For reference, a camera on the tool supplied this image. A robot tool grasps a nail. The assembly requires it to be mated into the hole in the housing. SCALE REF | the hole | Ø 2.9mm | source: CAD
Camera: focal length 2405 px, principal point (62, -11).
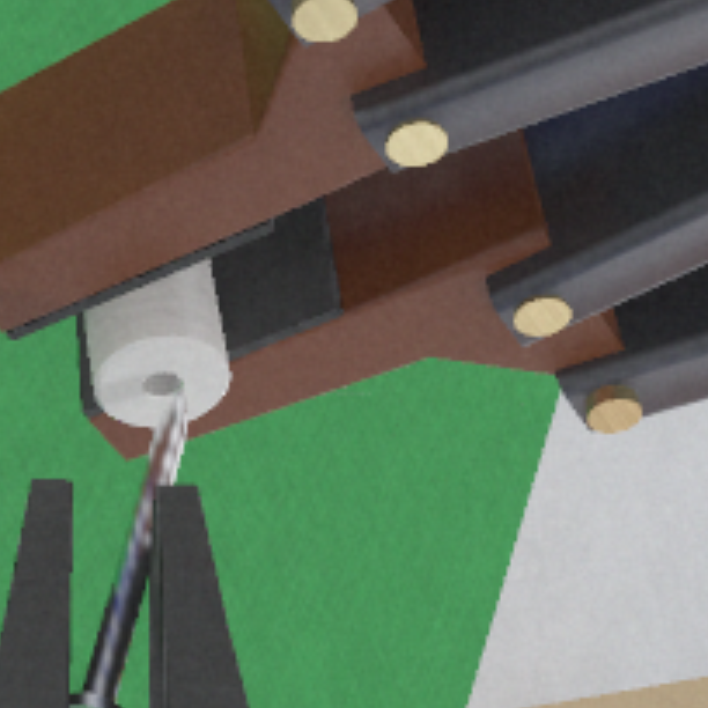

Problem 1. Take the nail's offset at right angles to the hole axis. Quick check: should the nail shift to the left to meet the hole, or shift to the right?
It should shift to the left.
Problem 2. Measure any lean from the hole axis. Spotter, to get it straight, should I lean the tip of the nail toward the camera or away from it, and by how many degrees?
Toward the camera, 3°
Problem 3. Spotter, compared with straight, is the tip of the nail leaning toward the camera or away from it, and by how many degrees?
Away from the camera, 3°
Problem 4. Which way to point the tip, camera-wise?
Toward the camera.
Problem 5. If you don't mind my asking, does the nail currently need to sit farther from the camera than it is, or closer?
farther
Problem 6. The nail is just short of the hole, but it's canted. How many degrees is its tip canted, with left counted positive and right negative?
-19°
